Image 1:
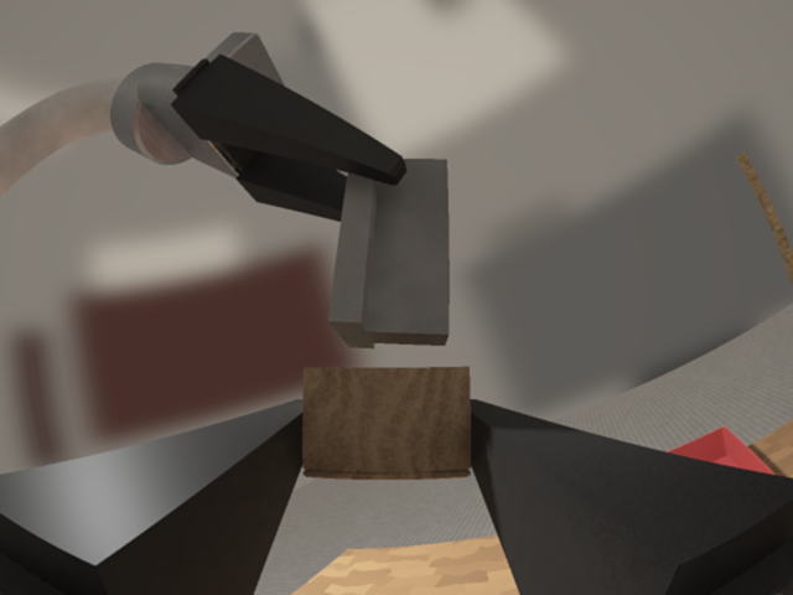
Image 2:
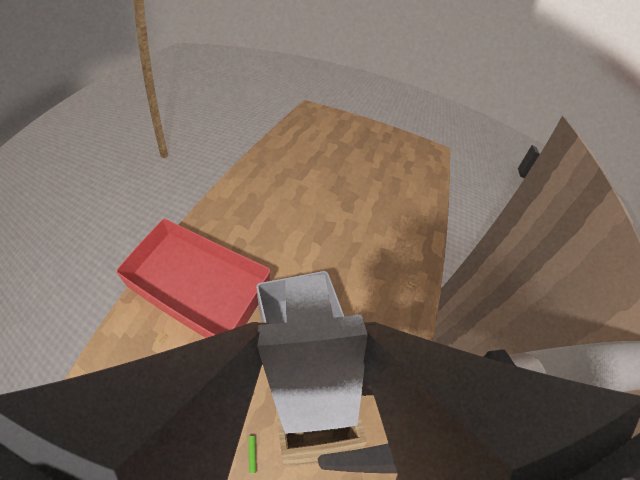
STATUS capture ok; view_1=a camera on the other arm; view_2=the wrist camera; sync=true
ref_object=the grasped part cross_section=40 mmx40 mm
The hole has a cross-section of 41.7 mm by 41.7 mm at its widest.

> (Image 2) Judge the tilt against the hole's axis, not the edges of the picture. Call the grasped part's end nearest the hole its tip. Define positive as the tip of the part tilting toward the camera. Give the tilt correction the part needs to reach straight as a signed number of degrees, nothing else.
-2
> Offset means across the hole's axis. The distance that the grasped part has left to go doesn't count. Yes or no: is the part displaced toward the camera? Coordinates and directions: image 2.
No
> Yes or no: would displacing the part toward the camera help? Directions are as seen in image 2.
Yes
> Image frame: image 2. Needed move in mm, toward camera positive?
2.3 mm
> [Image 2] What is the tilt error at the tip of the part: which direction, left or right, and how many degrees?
Right, 5°
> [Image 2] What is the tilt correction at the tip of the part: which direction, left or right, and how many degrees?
Left, 5°
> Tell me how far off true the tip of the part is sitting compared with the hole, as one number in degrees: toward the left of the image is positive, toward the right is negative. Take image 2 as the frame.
-5°
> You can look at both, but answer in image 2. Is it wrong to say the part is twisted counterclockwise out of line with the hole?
Yes
